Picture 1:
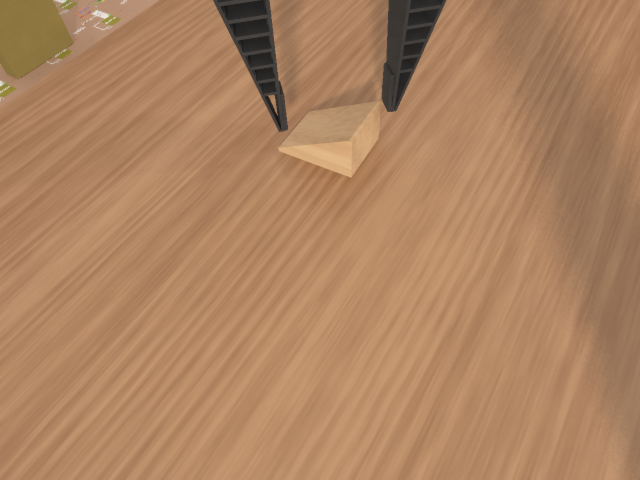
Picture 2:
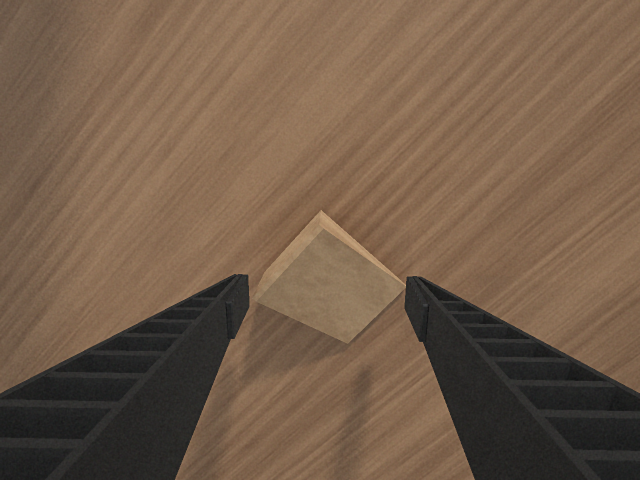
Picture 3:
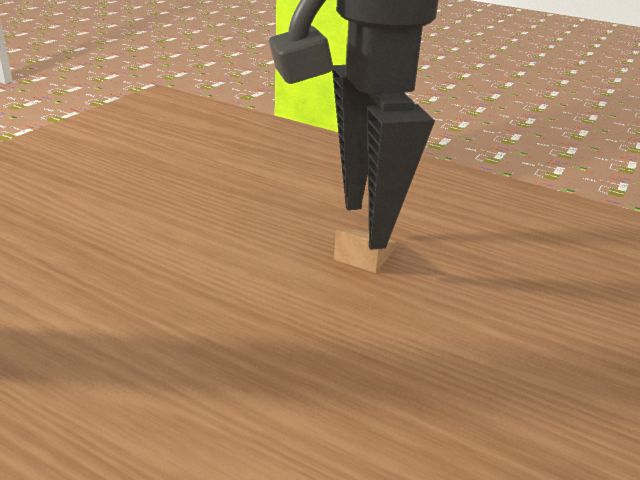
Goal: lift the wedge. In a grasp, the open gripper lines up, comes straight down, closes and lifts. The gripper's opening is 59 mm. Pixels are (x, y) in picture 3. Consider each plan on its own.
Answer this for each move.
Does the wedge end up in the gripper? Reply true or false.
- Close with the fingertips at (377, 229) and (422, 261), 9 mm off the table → false
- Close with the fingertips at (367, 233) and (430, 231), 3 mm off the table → false
